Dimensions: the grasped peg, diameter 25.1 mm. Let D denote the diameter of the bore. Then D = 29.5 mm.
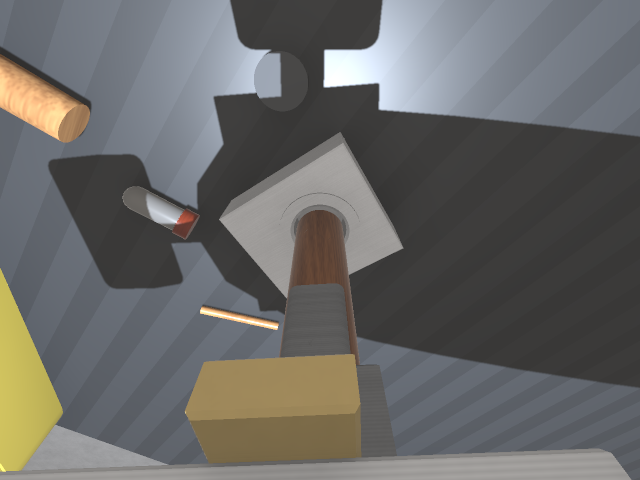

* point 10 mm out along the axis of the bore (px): (319, 240)
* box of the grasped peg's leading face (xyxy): [296, 209, 342, 250]
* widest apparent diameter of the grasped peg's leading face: 46 px
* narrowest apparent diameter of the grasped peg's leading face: 40 px
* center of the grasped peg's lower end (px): (319, 230)
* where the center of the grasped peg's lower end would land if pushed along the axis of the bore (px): (319, 227)
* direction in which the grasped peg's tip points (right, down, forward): [0.00, -0.50, 0.87]
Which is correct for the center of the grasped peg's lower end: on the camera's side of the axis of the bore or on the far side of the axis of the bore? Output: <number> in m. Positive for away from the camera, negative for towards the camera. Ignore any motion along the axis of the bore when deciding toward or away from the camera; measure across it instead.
-0.0025
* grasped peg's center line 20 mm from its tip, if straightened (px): (319, 249)
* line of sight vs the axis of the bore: 28°
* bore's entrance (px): (320, 231)
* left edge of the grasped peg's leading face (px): (296, 230)
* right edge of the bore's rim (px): (346, 232)
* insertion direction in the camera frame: [0.00, -0.48, 0.87]
